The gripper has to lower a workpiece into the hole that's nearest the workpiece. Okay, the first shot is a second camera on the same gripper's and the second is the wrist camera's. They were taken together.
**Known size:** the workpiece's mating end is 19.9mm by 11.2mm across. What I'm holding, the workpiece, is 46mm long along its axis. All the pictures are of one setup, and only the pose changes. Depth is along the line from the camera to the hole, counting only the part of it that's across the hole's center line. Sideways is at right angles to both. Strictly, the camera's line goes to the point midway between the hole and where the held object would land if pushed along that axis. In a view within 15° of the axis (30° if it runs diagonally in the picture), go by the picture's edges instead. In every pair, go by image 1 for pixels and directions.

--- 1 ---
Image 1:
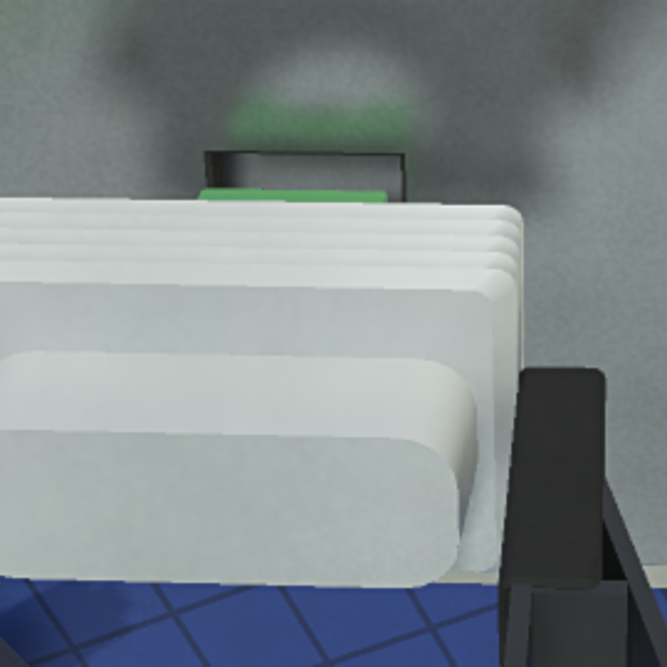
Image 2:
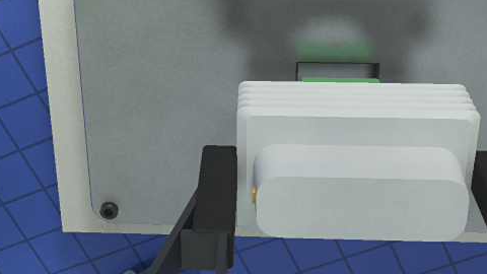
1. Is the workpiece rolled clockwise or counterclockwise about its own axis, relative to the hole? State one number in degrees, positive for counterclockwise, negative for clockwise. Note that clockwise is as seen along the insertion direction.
0
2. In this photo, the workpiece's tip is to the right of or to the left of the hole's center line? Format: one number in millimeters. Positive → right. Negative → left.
0
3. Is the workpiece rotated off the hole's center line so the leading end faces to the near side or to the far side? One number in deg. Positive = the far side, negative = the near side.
0
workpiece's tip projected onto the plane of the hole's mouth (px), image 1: (307,206)

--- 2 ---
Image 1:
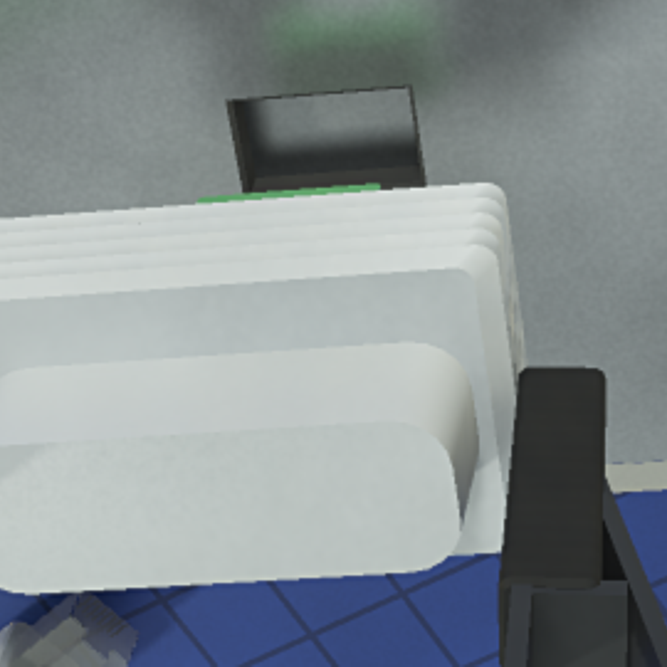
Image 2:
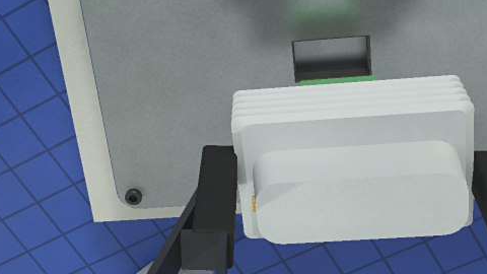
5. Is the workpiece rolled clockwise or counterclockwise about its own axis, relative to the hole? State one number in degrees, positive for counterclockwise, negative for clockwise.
0
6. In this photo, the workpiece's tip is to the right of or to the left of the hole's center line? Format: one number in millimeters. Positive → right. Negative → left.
0
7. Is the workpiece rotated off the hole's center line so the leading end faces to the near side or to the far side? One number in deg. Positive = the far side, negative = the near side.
0
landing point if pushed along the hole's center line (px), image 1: (327,147)

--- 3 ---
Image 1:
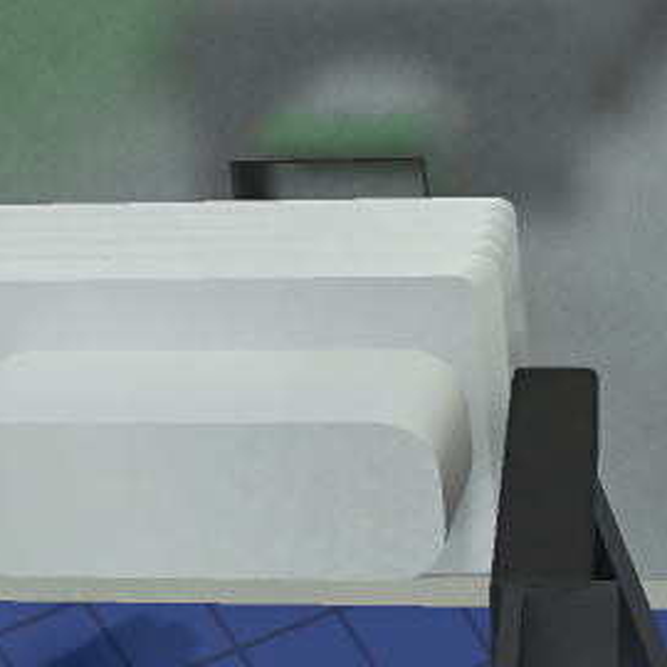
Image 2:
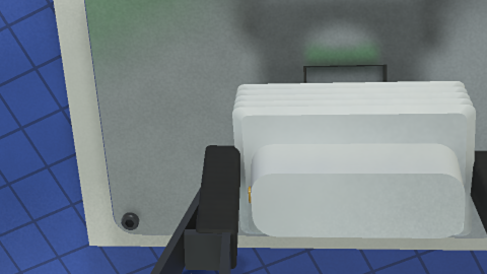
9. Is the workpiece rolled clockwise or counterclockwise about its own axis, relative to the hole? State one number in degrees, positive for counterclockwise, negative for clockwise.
0
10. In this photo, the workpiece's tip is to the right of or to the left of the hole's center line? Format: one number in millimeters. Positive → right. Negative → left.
0
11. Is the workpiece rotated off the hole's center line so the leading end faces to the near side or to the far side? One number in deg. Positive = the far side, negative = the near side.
0
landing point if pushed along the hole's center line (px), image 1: (329,216)

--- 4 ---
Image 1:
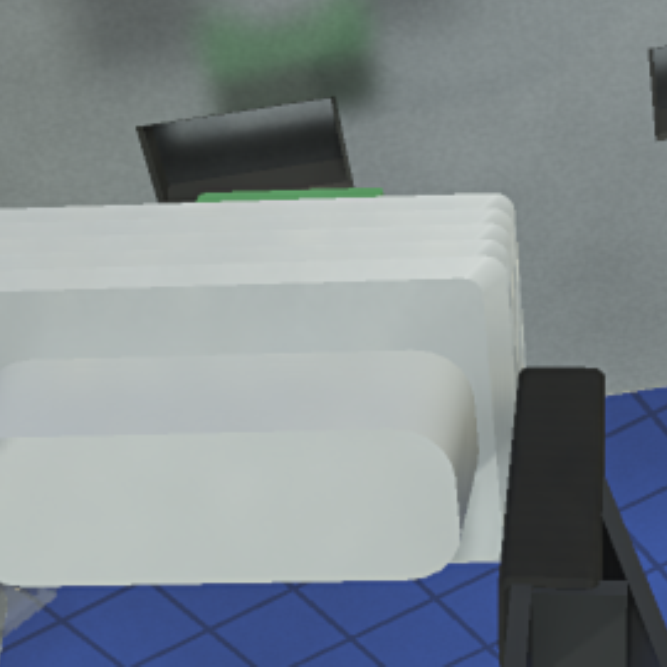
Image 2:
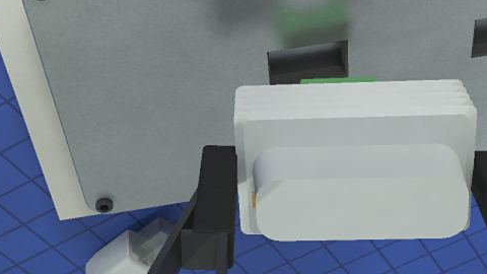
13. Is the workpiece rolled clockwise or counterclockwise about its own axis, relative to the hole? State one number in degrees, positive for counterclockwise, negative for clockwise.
-3
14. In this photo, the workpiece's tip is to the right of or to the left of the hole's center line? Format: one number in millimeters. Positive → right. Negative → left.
6
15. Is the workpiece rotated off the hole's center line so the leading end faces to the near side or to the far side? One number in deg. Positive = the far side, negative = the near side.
12
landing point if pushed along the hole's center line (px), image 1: (297,160)

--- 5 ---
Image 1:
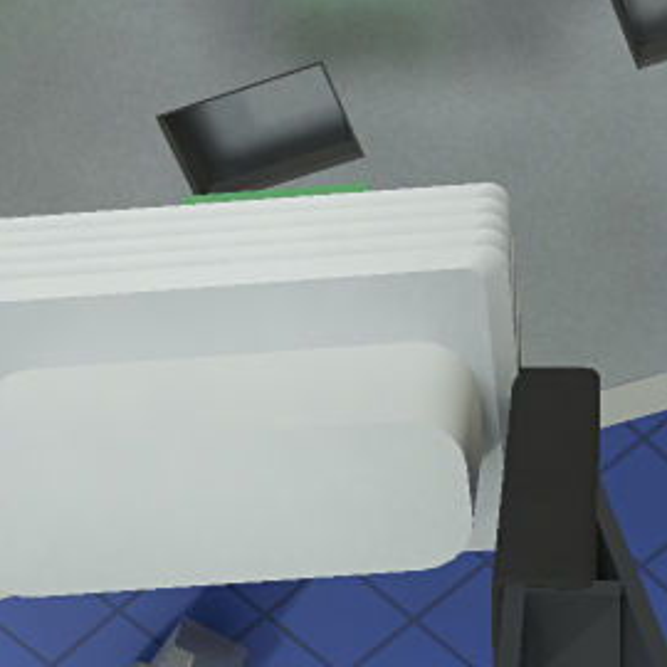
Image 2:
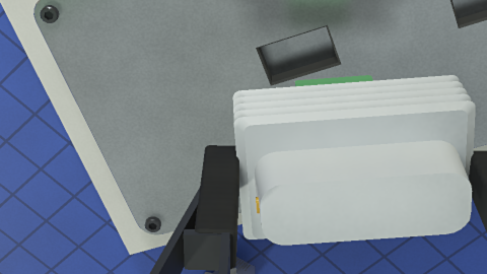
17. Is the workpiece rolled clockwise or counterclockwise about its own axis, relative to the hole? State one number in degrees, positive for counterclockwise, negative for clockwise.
-16
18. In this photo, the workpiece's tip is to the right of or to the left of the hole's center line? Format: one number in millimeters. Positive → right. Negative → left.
7
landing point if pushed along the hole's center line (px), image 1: (322,124)
